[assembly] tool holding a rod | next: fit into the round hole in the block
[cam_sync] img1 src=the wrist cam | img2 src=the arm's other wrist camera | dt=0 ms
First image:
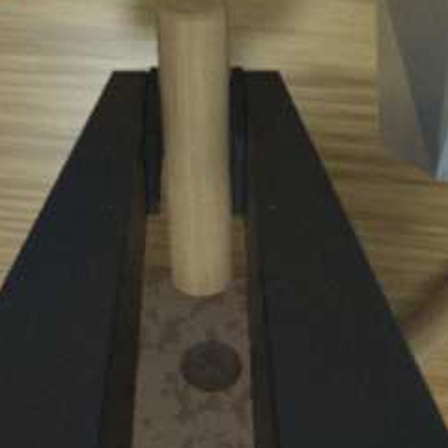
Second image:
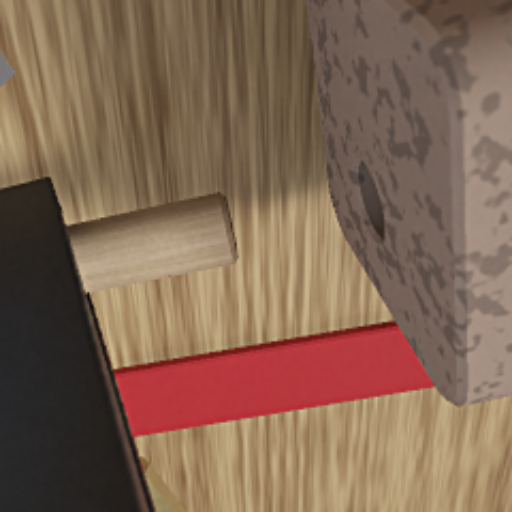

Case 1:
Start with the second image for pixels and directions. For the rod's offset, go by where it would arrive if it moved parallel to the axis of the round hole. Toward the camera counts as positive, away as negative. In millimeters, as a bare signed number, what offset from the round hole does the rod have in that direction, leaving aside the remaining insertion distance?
-5.4

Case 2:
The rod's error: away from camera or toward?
Away from the camera.

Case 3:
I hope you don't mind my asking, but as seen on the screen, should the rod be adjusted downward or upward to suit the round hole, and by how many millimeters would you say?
Downward, 1.6 mm

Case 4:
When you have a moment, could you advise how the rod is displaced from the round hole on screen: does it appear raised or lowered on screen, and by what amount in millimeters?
Raised, 1.6 mm

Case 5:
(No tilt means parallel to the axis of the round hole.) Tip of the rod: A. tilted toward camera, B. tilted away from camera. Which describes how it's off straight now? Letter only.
A

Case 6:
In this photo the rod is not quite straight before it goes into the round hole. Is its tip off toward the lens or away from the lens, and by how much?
Toward the lens, 7.2°

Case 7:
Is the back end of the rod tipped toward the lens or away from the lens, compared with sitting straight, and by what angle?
Away from the lens, 7.2°

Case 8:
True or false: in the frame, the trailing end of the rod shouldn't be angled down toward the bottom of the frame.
False

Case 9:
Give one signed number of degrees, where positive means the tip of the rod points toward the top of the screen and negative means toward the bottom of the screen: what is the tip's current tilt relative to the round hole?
-3.3

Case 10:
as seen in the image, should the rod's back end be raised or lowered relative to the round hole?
it should be lowered.
